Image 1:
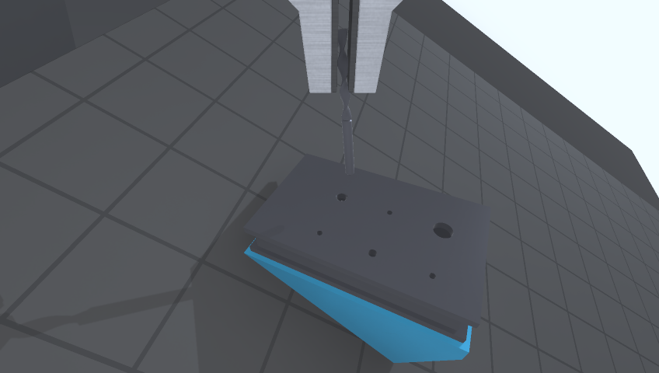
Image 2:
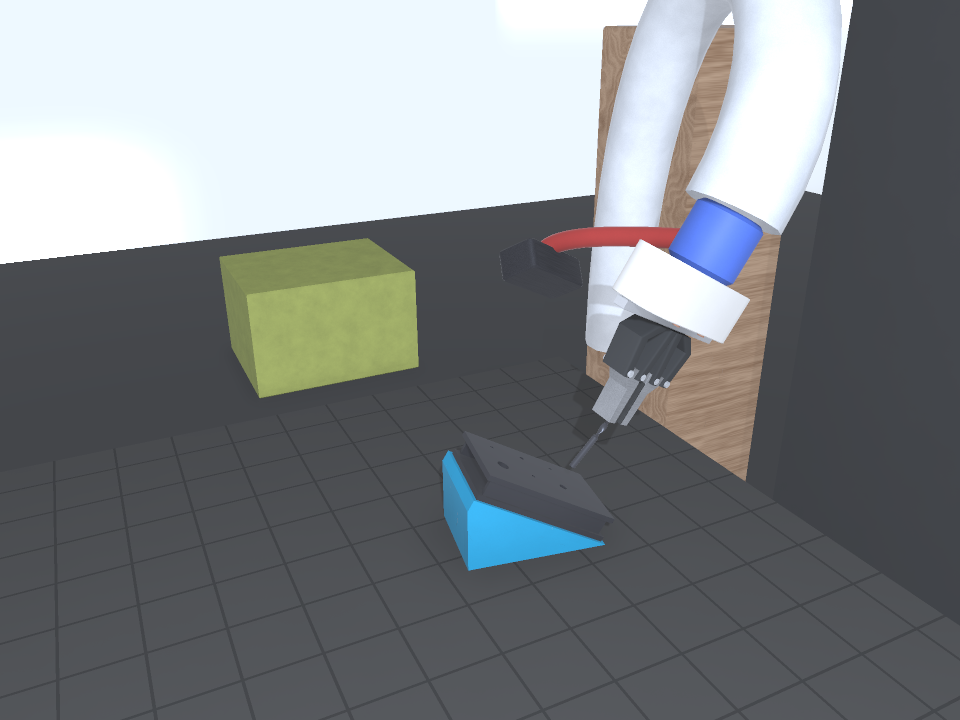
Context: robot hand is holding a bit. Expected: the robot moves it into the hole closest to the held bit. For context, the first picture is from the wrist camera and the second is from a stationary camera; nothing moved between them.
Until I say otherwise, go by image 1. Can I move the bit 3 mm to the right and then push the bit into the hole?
No. That move goes the wrong way. Swing the bit's tail end 6° to the right and 5° toward the viewer, pivoting on its leading end. Shift the bit 3 mm to the left. Then slide it straight in.
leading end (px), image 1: (350, 173)
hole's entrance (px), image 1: (341, 196)
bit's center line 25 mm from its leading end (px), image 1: (346, 122)
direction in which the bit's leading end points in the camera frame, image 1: [0.10, 0.78, 0.62]
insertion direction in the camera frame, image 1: [0.00, 0.72, 0.69]
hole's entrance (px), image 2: (563, 486)
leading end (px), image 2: (571, 466)
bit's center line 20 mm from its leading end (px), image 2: (590, 443)
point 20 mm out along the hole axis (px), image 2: (577, 462)
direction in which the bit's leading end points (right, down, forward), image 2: [-0.58, 0.79, 0.20]
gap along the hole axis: 16 mm
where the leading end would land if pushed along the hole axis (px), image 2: (559, 486)
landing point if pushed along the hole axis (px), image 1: (348, 197)
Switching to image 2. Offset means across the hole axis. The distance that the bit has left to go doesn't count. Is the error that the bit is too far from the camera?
No
